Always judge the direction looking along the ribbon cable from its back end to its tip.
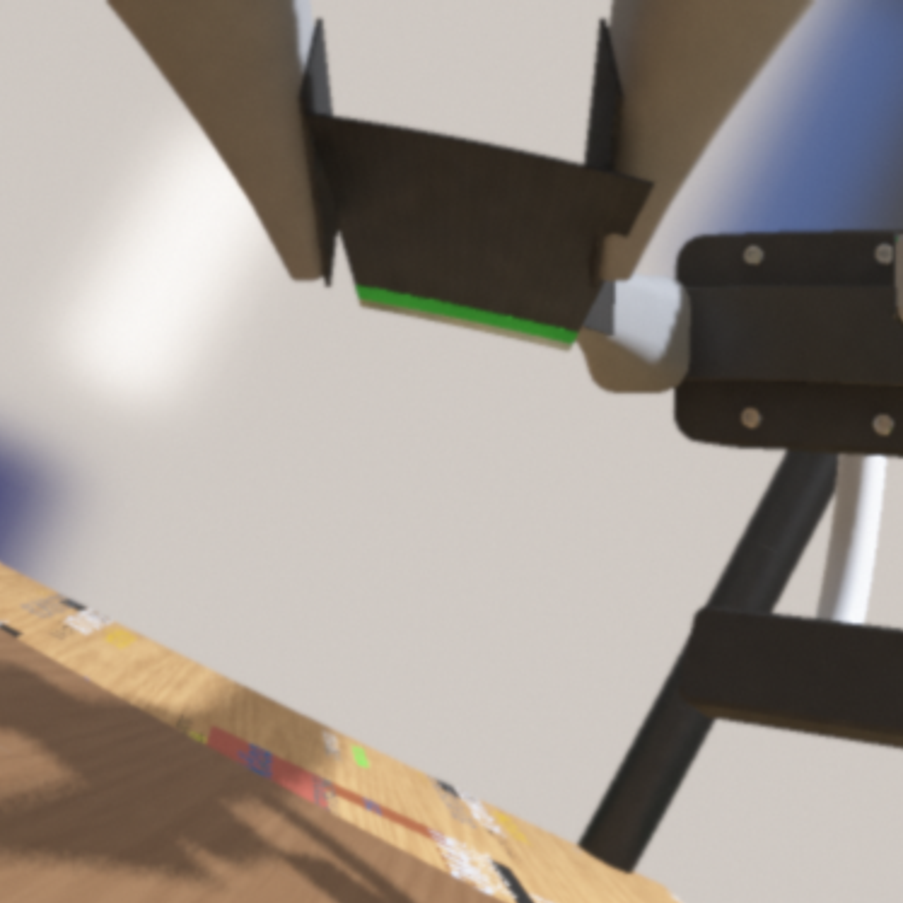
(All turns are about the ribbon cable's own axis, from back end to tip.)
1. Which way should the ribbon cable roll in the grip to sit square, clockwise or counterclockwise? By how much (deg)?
Counterclockwise, 12.6°
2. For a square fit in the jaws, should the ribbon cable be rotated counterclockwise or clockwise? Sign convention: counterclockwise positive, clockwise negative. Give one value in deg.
12.6
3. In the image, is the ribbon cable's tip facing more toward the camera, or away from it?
Away
